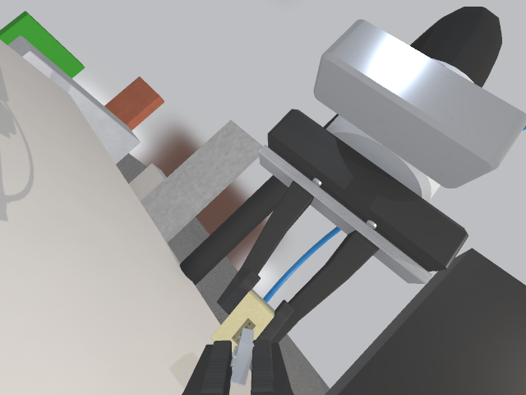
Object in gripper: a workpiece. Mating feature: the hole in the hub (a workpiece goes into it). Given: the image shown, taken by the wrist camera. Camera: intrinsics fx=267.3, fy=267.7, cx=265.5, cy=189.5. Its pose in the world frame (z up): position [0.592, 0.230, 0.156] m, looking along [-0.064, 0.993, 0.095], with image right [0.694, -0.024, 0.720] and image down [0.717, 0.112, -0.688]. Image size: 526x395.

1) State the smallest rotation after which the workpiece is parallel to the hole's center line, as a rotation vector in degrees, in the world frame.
[-1, 0, -8]
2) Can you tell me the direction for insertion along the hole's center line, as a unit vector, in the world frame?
[0.17, 0.98, -0.05]
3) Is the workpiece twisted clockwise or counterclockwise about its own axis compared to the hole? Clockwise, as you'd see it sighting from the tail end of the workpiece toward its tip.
counterclockwise
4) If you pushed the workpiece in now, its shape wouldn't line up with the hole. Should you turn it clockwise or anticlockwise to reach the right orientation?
Turn it clockwise.
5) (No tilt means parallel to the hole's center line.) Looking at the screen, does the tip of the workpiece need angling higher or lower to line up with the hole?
Lower
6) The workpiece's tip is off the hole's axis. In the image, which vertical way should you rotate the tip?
Down
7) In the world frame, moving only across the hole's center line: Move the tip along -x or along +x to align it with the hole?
-x
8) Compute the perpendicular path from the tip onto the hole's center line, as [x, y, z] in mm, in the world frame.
[-2.2, 0.3, -2.0]
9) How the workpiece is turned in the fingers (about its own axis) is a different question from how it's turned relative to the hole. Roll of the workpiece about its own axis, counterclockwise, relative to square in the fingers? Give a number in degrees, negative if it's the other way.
-15
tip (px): (245, 343)
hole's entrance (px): (243, 332)
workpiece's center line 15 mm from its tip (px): (242, 362)
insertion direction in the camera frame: [0.06, 0.27, 0.96]
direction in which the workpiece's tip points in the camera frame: [-0.02, 0.16, 0.99]
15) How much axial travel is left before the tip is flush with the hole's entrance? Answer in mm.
Can't tell exactly from nearly end-on: roughly 11 to 25 mm. A look from the side would settle it.
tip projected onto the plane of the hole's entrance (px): (250, 332)
